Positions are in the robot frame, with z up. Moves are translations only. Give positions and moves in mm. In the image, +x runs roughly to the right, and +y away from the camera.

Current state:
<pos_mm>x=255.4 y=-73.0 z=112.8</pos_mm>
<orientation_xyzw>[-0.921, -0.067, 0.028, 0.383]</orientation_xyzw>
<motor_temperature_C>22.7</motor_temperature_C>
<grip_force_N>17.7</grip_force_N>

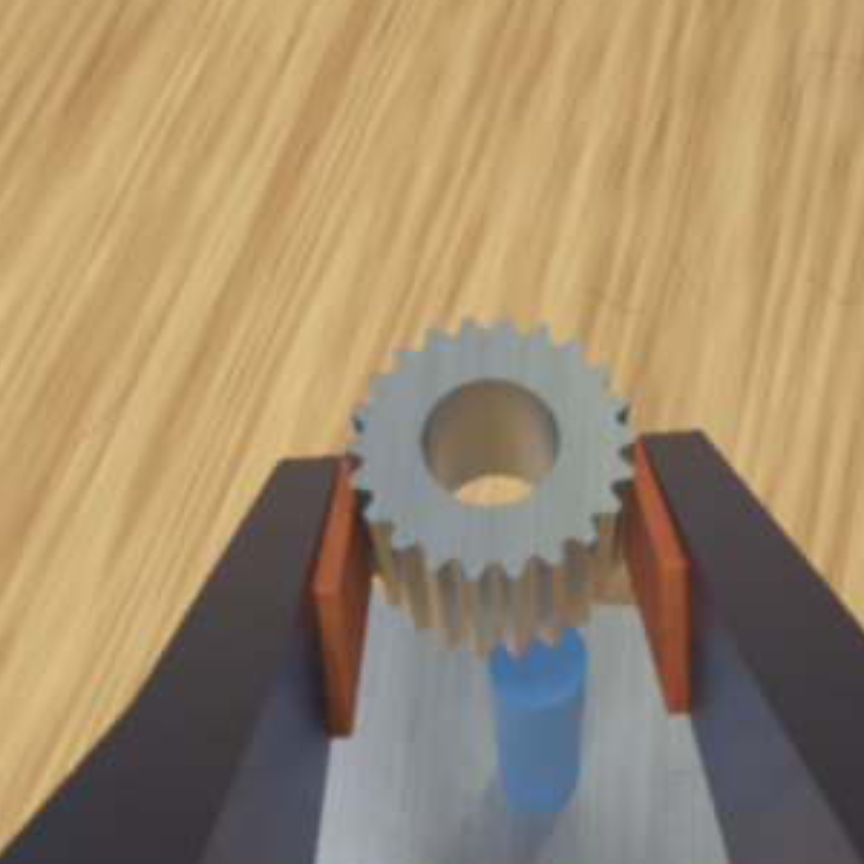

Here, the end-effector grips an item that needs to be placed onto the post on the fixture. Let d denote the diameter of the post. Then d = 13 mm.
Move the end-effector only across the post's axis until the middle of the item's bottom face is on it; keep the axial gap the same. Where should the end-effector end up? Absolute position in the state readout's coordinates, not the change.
x=259.6 y=-73.1 z=112.8
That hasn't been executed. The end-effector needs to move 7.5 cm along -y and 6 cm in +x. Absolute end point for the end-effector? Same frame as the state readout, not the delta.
x=315.4 y=-148.0 z=112.8
